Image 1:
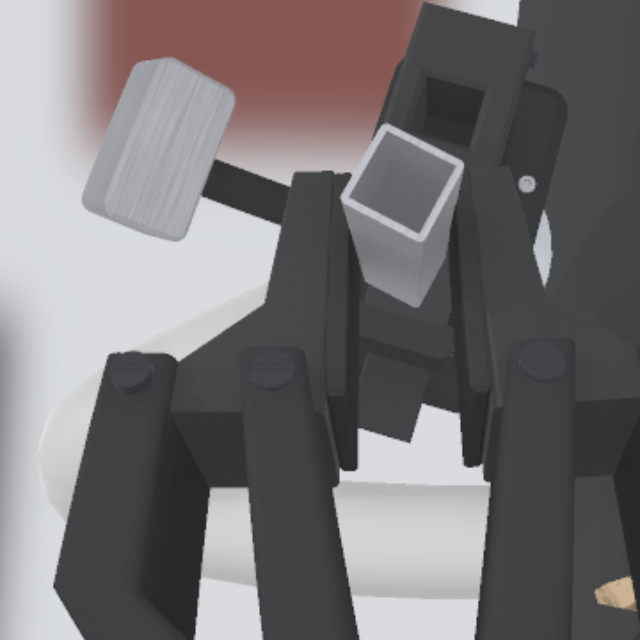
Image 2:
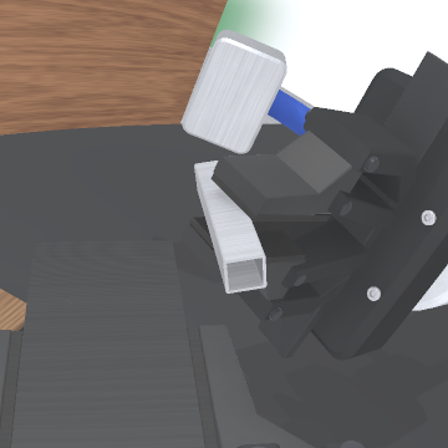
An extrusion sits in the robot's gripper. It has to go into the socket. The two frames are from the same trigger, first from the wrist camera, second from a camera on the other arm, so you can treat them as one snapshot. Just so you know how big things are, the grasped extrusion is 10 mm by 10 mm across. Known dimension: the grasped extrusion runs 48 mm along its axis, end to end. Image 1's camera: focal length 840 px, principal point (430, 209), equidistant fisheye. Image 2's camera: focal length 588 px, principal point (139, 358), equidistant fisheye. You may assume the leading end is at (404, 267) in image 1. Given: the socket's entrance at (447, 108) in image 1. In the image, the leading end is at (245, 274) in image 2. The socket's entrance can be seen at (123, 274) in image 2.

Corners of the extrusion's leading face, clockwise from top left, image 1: (392, 226), (446, 255), (417, 309), (362, 280)
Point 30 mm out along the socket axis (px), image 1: (453, 29)
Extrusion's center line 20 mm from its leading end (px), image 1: (404, 240)
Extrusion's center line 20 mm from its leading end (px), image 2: (229, 227)
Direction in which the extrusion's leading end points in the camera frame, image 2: [0.07, 0.72, -0.69]
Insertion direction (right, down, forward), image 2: [0.06, 0.73, -0.68]
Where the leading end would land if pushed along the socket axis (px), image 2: (246, 276)
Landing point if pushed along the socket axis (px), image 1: (405, 268)
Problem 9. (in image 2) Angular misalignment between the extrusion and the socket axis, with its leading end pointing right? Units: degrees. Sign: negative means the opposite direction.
+1
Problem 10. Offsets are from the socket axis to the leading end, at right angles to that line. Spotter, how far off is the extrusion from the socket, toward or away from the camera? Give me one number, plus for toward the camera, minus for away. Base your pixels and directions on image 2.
-7.0 mm
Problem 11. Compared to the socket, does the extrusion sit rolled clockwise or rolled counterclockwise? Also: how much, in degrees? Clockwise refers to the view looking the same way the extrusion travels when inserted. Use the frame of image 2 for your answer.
11° clockwise
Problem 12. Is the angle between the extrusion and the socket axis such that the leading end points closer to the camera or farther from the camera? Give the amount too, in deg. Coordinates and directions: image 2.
1° closer
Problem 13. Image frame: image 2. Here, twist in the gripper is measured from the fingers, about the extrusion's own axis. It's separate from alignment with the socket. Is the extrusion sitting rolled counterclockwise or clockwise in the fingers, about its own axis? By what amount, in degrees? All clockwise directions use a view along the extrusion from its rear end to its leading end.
30° clockwise
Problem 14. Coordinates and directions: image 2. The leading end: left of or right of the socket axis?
Right
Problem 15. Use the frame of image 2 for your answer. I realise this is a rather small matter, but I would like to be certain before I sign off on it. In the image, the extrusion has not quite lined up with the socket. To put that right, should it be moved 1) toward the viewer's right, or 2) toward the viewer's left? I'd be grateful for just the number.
2
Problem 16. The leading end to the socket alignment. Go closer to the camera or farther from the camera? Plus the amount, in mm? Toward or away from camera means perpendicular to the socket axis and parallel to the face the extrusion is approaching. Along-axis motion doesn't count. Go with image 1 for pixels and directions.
27.6 mm farther
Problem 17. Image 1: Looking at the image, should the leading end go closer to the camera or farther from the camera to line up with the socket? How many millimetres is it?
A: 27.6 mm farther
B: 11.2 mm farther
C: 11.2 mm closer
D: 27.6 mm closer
A
